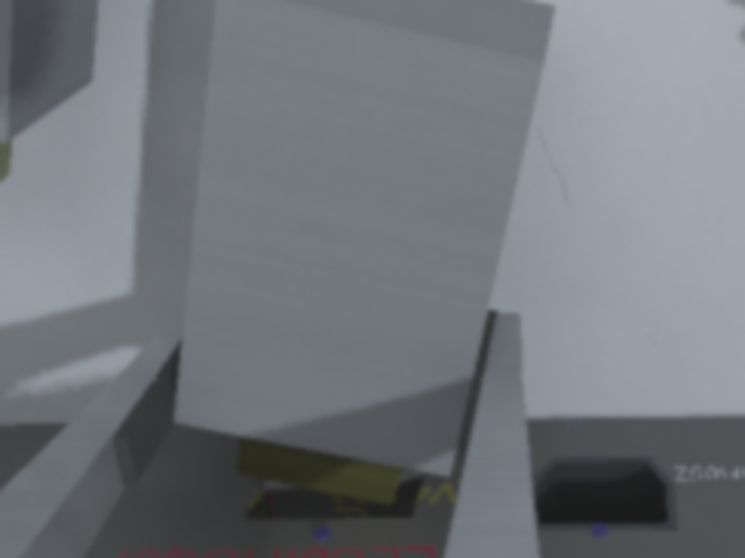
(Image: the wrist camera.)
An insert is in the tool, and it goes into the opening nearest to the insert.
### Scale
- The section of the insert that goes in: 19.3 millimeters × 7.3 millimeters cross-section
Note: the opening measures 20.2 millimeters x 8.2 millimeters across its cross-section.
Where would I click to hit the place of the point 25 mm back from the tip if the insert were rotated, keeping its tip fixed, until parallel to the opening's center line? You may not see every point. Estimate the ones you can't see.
(296, 295)
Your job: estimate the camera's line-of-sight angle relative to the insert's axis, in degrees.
49.7
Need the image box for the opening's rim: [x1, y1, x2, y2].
[245, 473, 422, 517]
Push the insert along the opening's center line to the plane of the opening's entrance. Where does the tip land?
(324, 488)
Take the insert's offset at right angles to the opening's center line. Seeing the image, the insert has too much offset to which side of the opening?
The left
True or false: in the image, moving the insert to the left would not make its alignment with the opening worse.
False
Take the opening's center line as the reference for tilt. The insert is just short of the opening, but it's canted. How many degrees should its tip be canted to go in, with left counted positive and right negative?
-13.5°
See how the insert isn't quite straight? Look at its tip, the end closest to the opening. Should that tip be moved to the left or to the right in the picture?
Right
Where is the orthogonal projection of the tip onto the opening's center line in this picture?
(333, 478)
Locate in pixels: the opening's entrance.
(336, 495)
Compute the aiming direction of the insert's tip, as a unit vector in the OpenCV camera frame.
[-0.24, 0.88, 0.41]
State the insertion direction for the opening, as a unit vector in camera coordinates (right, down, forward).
[0.01, 0.92, 0.40]
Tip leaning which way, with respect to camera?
Away from the camera.
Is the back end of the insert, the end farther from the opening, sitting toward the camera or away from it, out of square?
Toward the camera
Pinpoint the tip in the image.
(321, 471)
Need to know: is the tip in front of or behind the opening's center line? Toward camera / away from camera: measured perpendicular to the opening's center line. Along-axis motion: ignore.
Behind
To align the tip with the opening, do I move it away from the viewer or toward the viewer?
Toward
